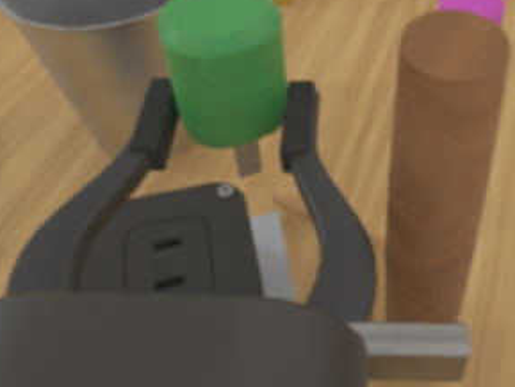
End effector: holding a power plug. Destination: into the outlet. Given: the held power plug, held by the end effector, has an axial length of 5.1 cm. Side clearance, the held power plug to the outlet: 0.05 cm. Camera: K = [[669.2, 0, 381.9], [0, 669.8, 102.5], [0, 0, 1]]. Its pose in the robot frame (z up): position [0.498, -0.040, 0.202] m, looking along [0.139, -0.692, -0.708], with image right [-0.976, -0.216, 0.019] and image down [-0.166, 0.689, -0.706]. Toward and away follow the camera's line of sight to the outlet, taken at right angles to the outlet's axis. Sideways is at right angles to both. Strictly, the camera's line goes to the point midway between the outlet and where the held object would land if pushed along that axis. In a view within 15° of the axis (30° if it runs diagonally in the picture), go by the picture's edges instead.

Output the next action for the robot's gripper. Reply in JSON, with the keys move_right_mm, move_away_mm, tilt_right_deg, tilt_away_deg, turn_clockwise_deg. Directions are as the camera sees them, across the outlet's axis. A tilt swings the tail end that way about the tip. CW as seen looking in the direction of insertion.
{"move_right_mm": -26.6, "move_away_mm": -9.4, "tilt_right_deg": -1, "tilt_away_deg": 1, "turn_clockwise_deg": 11}
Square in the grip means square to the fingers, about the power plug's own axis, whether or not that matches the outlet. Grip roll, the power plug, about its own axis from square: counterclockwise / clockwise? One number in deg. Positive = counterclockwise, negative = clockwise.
26
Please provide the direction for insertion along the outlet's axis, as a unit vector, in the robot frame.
[0.00, 0.00, -1.00]
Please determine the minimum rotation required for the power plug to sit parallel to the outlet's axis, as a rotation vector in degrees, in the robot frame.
[1, 1, 0]
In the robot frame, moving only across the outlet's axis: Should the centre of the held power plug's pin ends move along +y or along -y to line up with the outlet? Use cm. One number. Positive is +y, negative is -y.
2.30
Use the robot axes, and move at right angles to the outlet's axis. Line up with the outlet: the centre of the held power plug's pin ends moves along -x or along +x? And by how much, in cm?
+x, 1.63 cm
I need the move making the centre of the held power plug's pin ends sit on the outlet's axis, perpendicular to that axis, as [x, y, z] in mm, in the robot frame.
[16.3, 23.0, 0.0]
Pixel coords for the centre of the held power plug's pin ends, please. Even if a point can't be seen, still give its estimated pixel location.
[243, 156]
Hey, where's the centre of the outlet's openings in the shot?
[168, 262]
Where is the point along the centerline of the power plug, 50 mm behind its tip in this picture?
[218, 11]
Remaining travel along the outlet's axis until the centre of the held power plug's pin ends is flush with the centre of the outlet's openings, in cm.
2.31 cm
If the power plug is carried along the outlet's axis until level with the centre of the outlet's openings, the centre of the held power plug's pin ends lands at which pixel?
[253, 207]
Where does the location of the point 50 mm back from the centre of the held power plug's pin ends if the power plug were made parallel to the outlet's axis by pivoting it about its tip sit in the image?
[214, 9]
